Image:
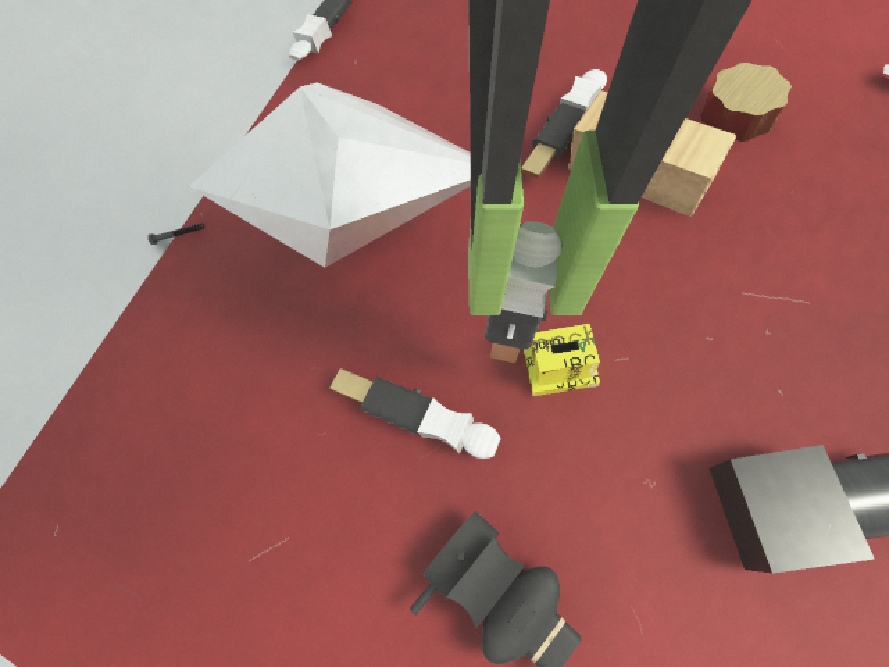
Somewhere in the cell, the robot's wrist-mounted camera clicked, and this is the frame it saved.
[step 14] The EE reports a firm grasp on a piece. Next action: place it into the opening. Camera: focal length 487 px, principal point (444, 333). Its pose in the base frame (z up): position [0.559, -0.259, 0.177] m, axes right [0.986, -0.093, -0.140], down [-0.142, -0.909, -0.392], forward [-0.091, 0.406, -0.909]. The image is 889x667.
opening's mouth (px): (564, 347)
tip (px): (503, 356)
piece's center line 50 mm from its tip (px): (526, 271)
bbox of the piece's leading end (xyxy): [490, 350, 516, 363]
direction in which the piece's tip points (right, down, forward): [0.00, 0.44, 0.90]
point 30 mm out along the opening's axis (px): (574, 308)
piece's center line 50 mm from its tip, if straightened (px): (496, 281)
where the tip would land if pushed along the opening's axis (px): (503, 363)
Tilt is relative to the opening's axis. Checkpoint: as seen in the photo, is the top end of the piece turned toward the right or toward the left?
right
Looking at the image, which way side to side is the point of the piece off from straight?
Left
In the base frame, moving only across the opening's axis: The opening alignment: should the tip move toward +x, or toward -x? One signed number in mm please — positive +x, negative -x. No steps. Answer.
+20.9
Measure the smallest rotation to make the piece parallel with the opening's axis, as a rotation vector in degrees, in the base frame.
[2, -8, 0]
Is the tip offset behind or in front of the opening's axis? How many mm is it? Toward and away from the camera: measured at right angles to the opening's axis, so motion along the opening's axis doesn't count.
in front, 7.6 mm
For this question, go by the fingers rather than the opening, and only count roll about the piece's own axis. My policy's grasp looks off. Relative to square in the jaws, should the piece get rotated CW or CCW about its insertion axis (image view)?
CCW
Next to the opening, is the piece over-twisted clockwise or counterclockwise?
clockwise
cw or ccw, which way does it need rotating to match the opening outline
ccw
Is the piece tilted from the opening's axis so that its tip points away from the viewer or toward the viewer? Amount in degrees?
toward, 4°
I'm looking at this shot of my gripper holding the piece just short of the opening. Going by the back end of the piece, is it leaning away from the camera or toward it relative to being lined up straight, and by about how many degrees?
Away from the camera, 4°
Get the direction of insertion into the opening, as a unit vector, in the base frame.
[0.00, 0.00, -1.00]
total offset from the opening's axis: 21.1 mm
